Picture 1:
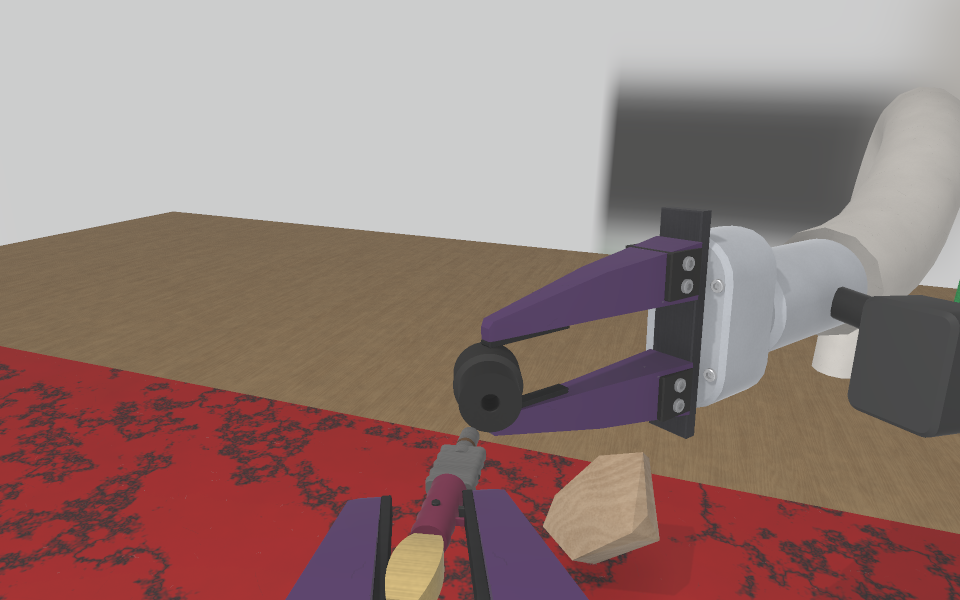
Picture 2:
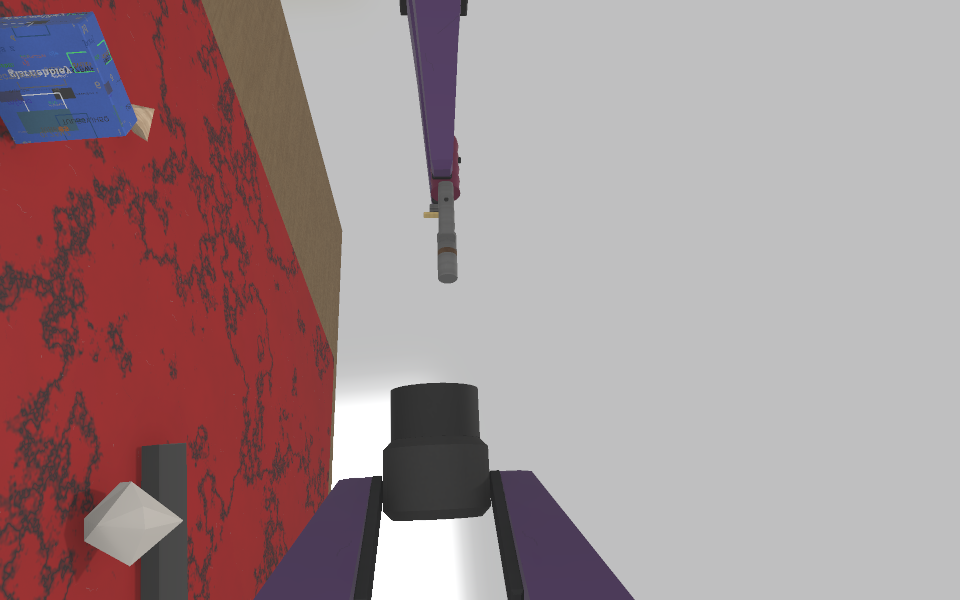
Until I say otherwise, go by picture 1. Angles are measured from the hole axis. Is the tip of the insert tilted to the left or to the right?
The tip is tilted to the right.

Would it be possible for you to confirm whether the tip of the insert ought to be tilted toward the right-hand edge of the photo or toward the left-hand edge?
It ought to be tilted toward the left-hand edge.

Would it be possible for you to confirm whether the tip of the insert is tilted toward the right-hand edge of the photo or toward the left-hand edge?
It is tilted toward the right-hand edge.

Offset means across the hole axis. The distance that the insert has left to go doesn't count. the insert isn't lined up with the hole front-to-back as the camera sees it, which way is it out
forward, toward the camera

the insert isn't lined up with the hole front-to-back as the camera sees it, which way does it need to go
back, away from the camera

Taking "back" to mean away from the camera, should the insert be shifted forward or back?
back

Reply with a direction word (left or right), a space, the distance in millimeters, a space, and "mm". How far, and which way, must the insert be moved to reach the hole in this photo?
right 6 mm

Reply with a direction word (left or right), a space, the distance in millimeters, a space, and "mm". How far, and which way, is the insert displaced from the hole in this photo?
left 6 mm

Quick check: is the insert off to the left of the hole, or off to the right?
It's off to the left.
